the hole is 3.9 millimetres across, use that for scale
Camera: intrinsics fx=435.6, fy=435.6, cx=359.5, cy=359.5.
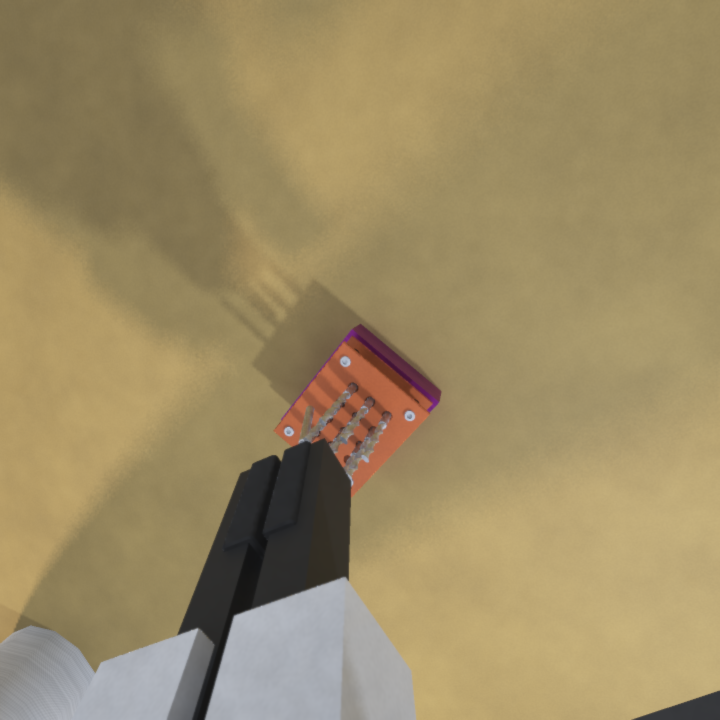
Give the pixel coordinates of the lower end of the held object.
(310, 408)
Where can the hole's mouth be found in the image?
(347, 459)
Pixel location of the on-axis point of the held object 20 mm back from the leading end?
(304, 438)
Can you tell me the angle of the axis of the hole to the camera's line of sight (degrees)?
30°
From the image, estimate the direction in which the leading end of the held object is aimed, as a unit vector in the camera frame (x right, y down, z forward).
[0.00, -0.41, 0.91]
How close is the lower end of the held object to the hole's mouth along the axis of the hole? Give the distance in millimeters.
11.3 mm
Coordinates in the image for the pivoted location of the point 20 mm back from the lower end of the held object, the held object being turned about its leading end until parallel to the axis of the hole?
(290, 428)
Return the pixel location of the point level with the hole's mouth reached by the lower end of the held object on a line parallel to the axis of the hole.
(319, 399)
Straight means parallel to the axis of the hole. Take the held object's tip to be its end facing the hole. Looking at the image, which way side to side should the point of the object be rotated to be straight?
Right
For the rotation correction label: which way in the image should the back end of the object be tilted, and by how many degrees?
Left, 13°
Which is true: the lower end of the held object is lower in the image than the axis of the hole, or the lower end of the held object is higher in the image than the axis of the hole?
Higher
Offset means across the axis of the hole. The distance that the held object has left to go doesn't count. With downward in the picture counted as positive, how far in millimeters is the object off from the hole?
-25.3 mm
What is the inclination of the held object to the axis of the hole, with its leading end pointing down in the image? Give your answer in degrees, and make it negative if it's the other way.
-11
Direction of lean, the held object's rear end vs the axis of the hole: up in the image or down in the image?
Down
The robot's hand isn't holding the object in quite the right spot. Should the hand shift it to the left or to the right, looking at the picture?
It should shift it to the right.
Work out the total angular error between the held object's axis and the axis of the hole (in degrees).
17°
